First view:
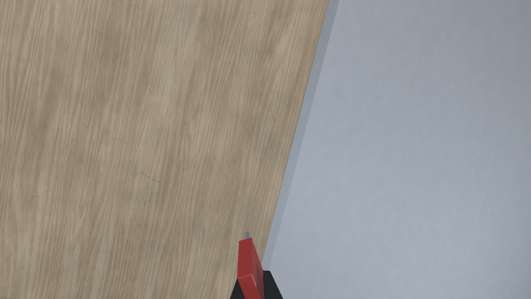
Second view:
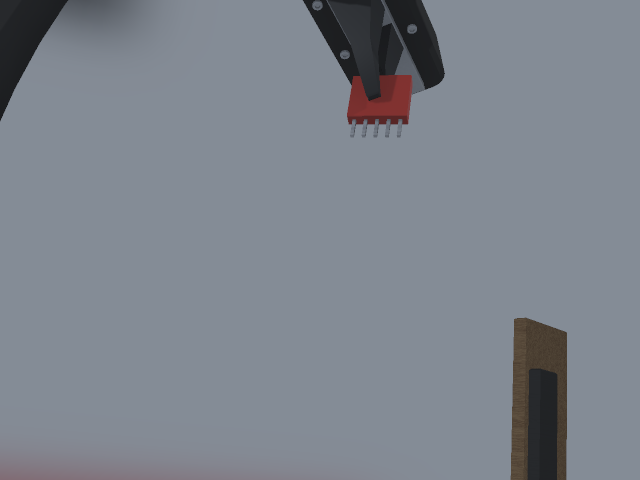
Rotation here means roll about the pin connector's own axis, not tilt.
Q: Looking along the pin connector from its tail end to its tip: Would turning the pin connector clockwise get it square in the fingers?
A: Yes

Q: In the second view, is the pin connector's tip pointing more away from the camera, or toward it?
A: Toward

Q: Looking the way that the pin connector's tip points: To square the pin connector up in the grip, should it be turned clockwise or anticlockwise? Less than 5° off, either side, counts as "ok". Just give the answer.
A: Clockwise

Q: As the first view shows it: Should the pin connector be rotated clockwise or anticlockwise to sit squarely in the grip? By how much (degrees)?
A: Clockwise, 14°
